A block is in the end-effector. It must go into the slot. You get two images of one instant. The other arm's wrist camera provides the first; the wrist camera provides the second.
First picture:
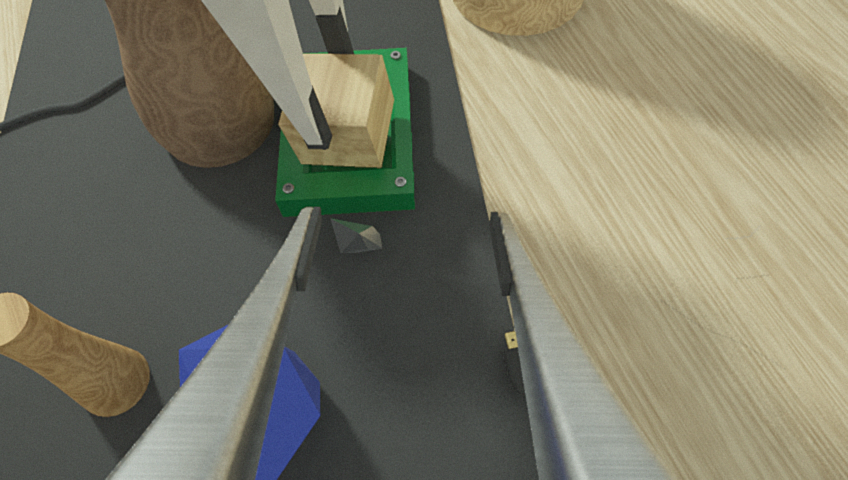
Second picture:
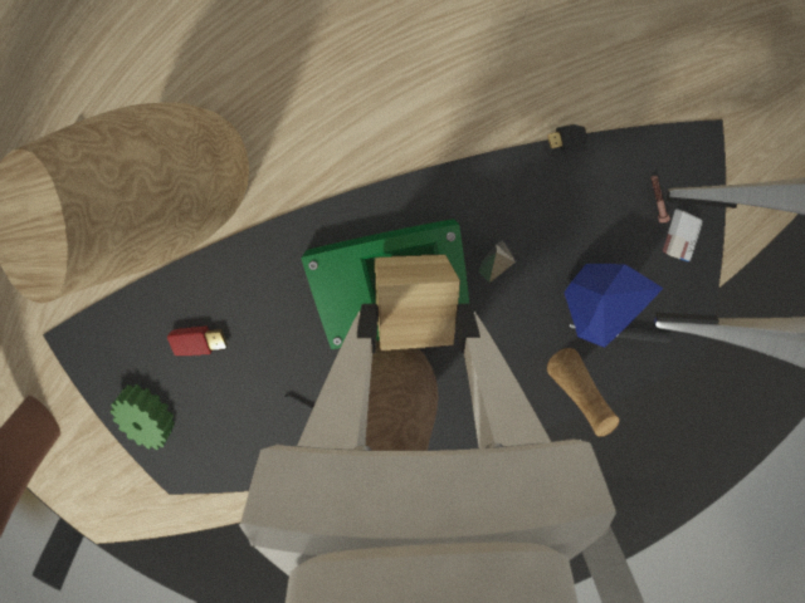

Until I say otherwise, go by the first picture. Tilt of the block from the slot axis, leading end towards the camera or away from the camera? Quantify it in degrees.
away, 1 deg
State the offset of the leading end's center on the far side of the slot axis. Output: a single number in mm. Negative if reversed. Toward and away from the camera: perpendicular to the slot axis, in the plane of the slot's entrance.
-2.0
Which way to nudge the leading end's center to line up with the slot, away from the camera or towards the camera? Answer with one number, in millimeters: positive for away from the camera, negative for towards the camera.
2.0
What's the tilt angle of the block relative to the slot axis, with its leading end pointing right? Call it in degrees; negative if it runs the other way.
6
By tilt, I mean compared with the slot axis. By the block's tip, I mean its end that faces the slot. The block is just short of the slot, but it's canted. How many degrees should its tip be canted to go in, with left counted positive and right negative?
+6°
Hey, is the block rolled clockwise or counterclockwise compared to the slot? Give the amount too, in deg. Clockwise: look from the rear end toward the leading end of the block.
clockwise, 11 deg
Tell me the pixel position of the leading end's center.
(348, 131)
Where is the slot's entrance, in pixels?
(349, 133)
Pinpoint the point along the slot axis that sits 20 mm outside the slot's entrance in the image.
(343, 104)
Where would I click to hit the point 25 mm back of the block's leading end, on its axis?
(333, 95)
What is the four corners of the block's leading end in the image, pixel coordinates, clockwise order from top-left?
(318, 98), (394, 100), (381, 167), (301, 164)
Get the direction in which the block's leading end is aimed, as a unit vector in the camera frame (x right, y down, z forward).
[0.13, 0.43, 0.90]
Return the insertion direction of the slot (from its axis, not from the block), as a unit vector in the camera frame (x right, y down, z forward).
[0.03, 0.47, 0.88]
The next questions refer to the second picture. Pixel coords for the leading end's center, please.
(410, 287)
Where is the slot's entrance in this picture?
(405, 284)
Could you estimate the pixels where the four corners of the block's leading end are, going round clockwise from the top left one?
(375, 257), (445, 254), (441, 313), (377, 317)
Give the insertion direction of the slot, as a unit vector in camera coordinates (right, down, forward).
[-0.06, -0.44, 0.90]
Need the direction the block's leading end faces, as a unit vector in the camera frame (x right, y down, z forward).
[-0.12, -0.51, 0.85]
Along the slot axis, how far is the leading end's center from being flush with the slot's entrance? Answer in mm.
4.2 mm
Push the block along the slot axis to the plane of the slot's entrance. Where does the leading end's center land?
(409, 283)
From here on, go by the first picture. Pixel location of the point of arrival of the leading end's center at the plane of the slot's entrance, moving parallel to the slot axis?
(349, 137)
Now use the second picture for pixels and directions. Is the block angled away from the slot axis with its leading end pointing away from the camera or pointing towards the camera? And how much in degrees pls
towards, 6 deg
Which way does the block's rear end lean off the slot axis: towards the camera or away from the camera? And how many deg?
away, 6 deg
